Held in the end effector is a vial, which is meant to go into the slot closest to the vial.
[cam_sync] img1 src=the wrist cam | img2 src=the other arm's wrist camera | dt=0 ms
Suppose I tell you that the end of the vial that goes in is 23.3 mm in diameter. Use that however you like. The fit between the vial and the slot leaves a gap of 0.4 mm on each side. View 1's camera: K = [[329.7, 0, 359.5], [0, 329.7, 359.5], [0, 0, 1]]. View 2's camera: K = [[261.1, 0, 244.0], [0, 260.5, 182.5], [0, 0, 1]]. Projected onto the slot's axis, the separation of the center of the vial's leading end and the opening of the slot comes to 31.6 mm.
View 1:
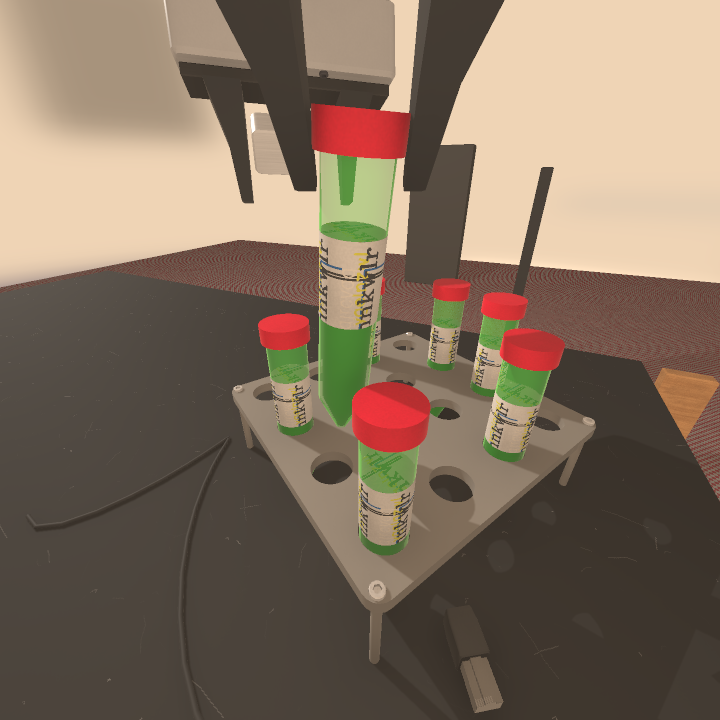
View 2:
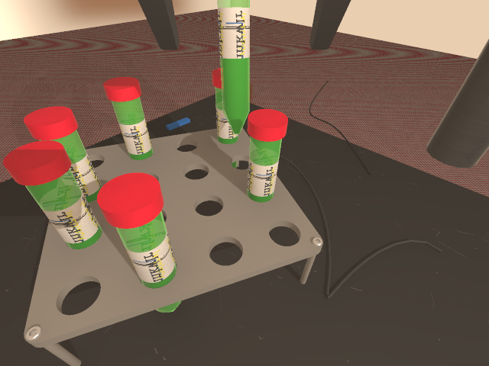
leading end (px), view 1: (341, 423)
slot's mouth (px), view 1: (331, 467)
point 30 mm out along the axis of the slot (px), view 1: (329, 425)
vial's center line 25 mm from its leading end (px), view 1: (343, 387)
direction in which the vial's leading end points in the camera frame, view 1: [-0.08, 0.79, 0.60]
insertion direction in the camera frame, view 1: [0.00, 0.88, 0.48]
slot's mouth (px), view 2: (242, 162)
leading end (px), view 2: (236, 133)
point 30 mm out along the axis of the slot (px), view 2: (242, 136)
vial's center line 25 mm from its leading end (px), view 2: (236, 106)
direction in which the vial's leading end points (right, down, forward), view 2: [0.01, 0.85, 0.53]
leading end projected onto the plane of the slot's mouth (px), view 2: (236, 160)
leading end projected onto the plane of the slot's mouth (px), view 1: (342, 467)
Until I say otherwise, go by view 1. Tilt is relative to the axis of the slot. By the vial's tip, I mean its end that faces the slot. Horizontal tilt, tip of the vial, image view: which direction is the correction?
Right
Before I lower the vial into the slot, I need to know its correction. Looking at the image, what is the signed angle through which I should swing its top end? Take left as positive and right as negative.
4°
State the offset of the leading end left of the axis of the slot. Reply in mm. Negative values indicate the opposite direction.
-6.0
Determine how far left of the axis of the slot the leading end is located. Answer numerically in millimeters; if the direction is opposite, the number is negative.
-6.0
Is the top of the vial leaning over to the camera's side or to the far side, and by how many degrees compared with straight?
To the camera's side, 9 degrees.
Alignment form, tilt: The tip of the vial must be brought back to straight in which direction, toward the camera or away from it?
The tip must be brought back 9° toward the camera.
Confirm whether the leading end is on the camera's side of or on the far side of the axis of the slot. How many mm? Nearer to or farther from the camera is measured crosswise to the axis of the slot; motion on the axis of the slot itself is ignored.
0.7 mm to the camera's side
